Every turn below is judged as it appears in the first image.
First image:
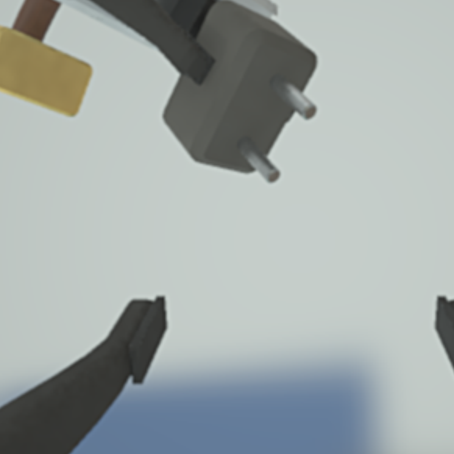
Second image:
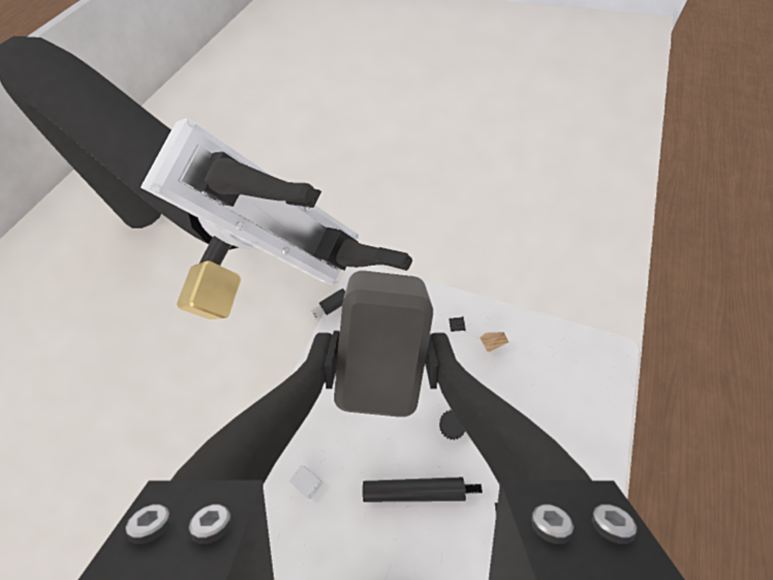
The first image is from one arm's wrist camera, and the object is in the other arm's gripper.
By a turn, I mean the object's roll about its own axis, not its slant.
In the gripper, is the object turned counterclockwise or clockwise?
counterclockwise
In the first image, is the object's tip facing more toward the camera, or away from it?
toward
